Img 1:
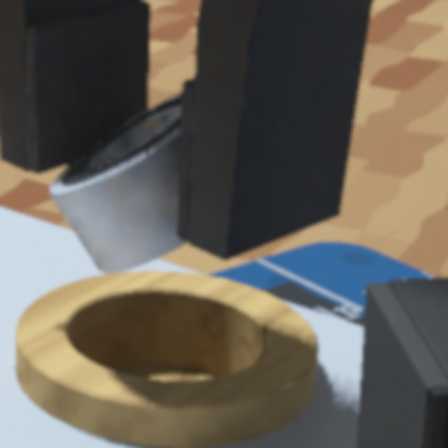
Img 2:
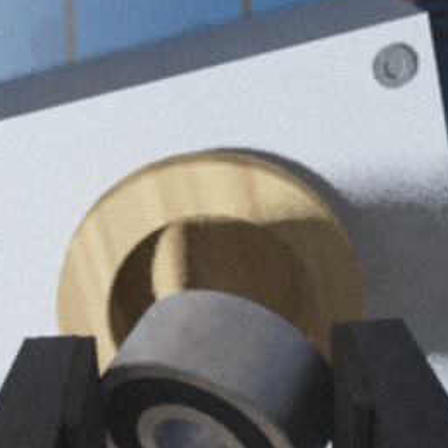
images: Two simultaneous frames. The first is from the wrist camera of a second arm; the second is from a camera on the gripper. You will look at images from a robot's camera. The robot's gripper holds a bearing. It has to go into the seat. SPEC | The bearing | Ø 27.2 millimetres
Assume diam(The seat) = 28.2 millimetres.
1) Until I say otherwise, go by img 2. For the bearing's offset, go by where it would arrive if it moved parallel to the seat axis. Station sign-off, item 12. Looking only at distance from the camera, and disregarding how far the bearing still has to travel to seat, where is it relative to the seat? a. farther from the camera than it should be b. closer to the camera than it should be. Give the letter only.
a

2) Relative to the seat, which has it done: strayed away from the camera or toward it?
away

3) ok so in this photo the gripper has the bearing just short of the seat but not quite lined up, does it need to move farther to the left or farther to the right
farther to the left

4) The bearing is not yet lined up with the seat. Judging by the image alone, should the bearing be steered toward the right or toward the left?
Toward the left

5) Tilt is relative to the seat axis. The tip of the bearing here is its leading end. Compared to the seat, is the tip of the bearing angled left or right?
Right.

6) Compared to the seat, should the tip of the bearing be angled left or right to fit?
Left.

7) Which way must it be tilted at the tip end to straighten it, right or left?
left

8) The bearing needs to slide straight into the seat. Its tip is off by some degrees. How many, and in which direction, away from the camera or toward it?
22 degrees, toward the camera.
